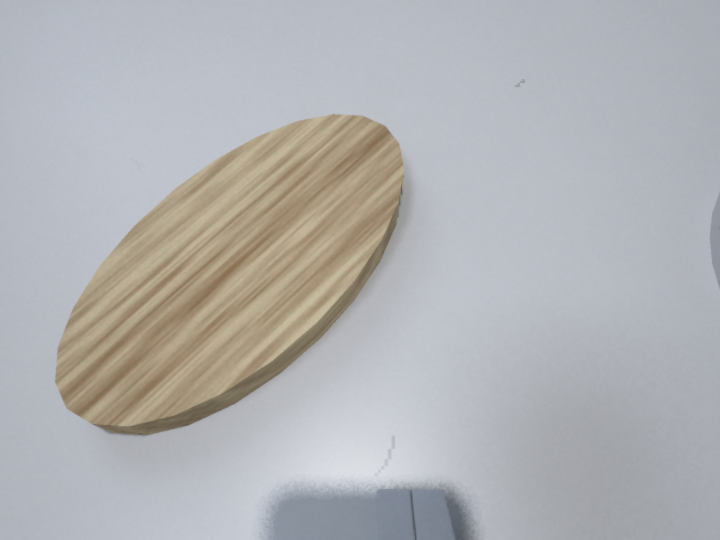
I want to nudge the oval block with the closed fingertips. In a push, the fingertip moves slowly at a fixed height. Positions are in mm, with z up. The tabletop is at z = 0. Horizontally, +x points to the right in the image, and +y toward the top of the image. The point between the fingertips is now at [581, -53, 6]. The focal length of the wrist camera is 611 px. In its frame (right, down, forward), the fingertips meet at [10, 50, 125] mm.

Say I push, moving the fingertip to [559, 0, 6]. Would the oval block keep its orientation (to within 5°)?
No.
